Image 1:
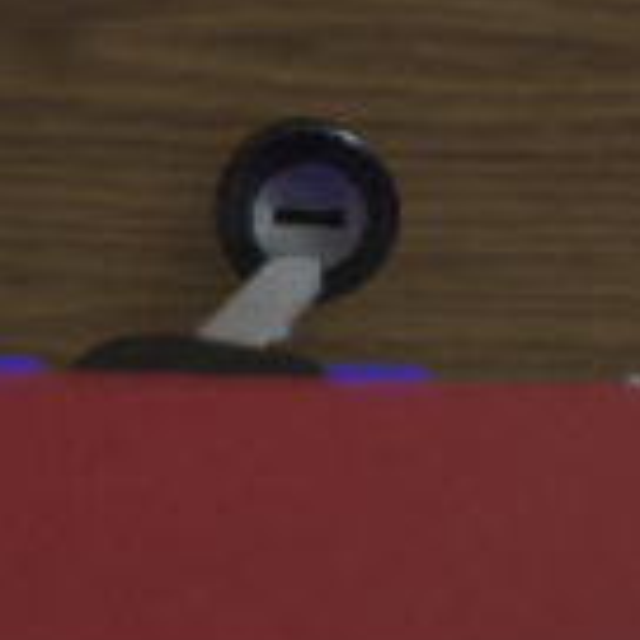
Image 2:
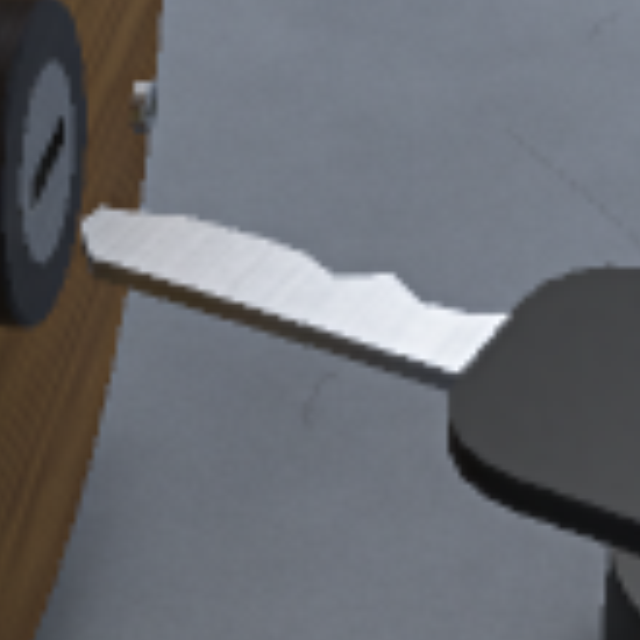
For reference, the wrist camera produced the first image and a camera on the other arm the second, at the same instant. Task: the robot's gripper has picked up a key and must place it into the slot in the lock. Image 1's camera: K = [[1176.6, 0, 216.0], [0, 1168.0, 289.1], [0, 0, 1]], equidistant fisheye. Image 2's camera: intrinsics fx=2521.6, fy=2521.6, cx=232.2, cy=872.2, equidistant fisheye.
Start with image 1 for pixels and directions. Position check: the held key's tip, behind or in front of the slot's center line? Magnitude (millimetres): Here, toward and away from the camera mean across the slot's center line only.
behind, 5.2 mm
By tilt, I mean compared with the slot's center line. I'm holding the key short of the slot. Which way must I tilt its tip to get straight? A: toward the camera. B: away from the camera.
A
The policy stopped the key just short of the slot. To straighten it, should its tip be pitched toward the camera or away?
Its tip should be pitched toward the camera.
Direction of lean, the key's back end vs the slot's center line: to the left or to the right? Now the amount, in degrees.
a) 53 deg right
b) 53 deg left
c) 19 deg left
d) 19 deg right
c
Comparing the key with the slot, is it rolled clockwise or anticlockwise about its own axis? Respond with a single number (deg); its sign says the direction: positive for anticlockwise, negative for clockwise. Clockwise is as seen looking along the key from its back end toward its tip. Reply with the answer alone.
0
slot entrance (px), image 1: (309, 218)
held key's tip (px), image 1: (309, 264)
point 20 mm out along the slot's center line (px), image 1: (325, 267)
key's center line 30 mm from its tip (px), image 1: (238, 345)
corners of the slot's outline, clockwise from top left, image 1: (273, 208), (345, 210), (344, 228), (272, 226)
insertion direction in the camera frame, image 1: [-0.02, -0.34, 0.94]
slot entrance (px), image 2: (47, 162)
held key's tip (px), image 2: (90, 225)
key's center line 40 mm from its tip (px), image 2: (586, 382)
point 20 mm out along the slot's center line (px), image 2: (319, 180)
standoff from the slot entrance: 2.8 mm
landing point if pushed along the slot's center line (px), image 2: (53, 223)
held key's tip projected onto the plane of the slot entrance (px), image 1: (307, 257)
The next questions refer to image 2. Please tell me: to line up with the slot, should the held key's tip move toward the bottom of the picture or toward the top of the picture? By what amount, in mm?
up, 4.5 mm
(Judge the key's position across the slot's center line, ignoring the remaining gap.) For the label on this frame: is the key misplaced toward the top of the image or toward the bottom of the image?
Bottom
